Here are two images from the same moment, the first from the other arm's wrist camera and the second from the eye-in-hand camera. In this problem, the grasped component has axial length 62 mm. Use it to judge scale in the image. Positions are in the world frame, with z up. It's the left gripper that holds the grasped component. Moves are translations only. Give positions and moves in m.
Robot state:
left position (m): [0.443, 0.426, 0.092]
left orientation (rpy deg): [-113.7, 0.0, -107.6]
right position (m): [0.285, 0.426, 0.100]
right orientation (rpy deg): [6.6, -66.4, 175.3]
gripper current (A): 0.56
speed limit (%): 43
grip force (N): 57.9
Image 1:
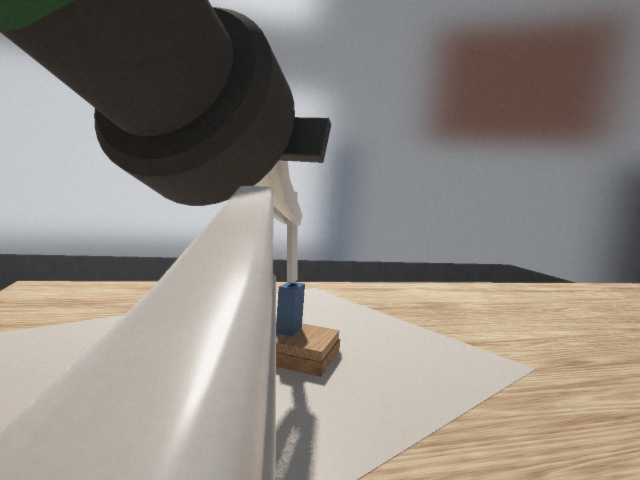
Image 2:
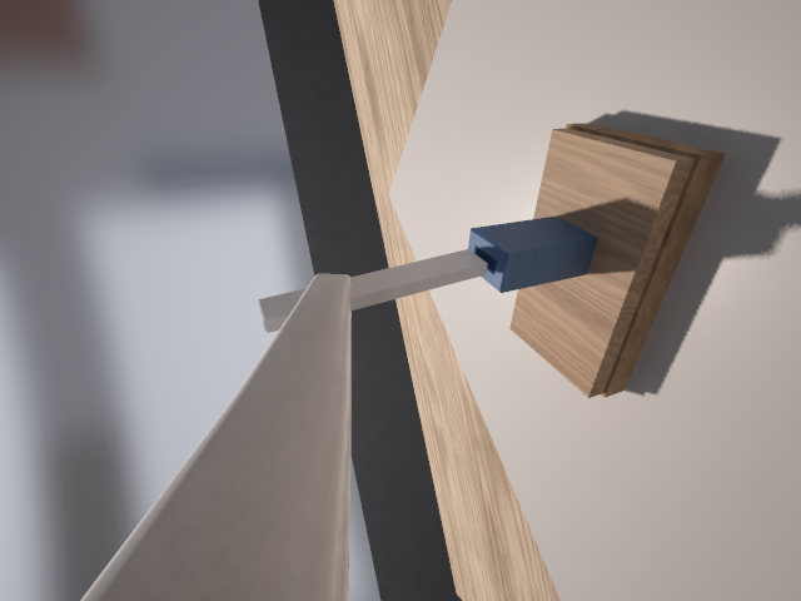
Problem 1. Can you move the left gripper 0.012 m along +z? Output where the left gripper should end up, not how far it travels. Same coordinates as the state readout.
[0.443, 0.426, 0.104]
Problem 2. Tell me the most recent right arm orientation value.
[6.6, -66.4, 175.3]
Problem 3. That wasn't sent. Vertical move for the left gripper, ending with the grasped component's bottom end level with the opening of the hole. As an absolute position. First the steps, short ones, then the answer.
Now at [0.443, 0.426, 0.092]
Move by [0.000, 0.000, -0.002]
x: 0.443 + 0.000 = 0.443
y: 0.426 + 0.000 = 0.426
z: 0.092 - 0.002 = 0.090
Answer: [0.443, 0.426, 0.090]
